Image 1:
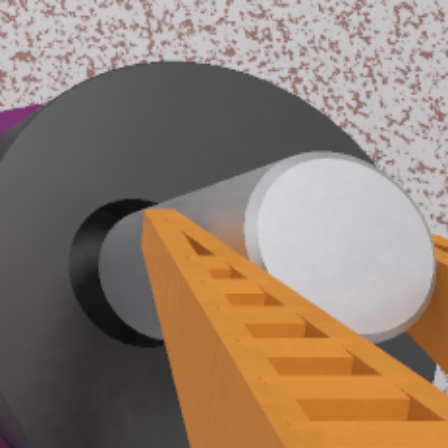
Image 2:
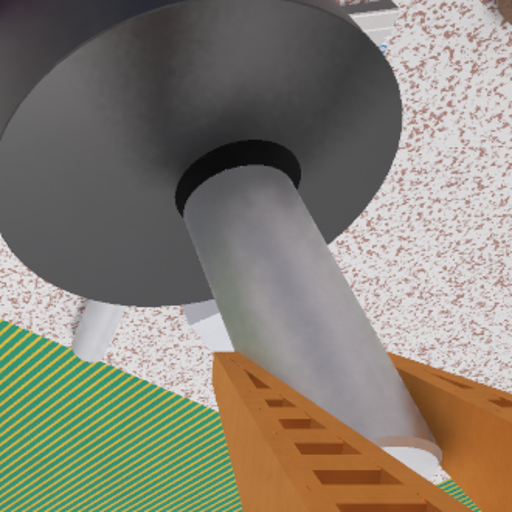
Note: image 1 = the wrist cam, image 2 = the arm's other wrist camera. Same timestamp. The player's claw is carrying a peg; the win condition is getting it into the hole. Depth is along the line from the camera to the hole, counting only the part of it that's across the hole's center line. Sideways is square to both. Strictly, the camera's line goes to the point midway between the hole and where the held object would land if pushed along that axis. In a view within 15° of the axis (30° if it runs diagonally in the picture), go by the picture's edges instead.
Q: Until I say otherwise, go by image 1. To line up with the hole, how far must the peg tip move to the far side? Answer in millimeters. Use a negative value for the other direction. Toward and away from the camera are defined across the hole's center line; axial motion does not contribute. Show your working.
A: Image 1: tip at x=160, y=273, hole at x=140, y=271
Image 2: tip at x=236, y=201, hole at x=237, y=188
Let g be the gap along the axis, d the offset away from image 1's camera, and s the offset downward in image 1
s ≈ 0.4 mm
In image 1 it looks 2.6 mm out along the axis: 0.35 g + 0.94 d = 2.6
In image 2 it looks 2.0 mm out along the axis: 0.72 g - 0.37 d - 0.59 s = 2.0
Solving: g = 3.8 mm, d = 1.4 mm
Final answer: -1.4
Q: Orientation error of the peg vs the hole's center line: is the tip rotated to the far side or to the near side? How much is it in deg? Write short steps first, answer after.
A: If it were straight, the peg would be seen about 21° from end-on
It's seen about 21° from end-on
Its tail end leans 21 - 21 = 0°
Final answer: 0°
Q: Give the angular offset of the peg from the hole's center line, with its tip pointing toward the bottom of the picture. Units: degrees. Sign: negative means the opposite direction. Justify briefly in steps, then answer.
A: Tip at x=160, y=273
30 mm back along its center line: x=255, y=258
If it were straight, that would be at x=262, y=272
The difference has a component of 14.2 px toward the top of the picture
At about 9.21 px/mm, that's 14.2 / 9.21 = 1.5 mm
Its tail end leans asin(1.5 / 30) = 3° that way, so its tip points toward the bottom of the picture
Final answer: 3
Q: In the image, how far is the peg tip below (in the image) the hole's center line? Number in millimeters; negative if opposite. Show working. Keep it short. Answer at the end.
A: Tip at x=160, y=273, hole at x=140, y=271
Gap along the axis ≈ 3.8 mm
Pushed straight in, it lands at x=150, y=274
Its miss has a component of 2.7 px toward the bottom of the picture
Scale that way ≈ 7.06 px/mm
Offset = 2.7 / 7.06 = 0.4 mm
Final answer: 0.4
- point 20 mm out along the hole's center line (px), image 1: x=198, y=270
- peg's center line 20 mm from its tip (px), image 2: x=279, y=294
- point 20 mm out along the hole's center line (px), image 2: x=279, y=273
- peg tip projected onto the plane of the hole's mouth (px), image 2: x=229, y=186
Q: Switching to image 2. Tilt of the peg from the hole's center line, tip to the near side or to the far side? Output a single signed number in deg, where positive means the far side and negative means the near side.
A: -3
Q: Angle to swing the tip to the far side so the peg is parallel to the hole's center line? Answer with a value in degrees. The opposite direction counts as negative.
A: 3
